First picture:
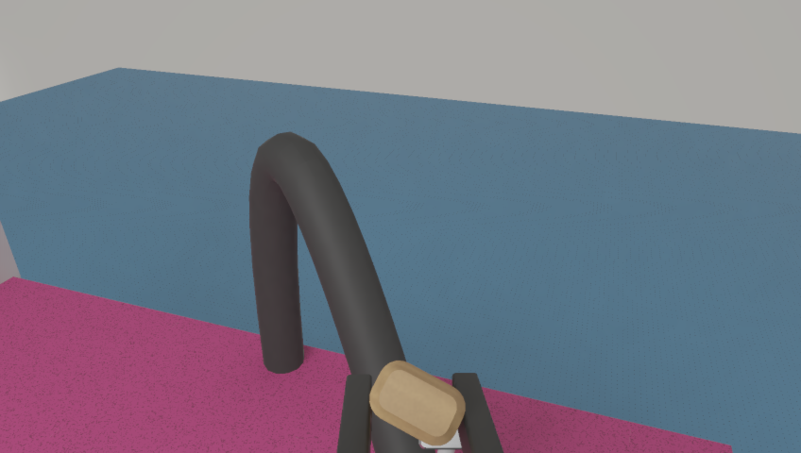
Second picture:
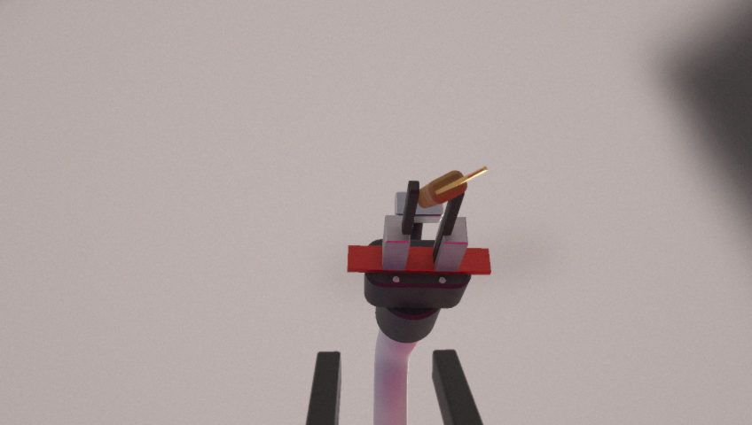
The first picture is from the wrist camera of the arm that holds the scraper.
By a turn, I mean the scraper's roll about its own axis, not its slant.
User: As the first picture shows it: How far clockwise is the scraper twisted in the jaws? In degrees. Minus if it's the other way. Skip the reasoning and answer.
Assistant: 28.6

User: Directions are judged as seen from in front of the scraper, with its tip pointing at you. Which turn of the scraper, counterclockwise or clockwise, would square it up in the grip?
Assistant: Clockwise

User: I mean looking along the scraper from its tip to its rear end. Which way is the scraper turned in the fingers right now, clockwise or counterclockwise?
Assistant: Counterclockwise
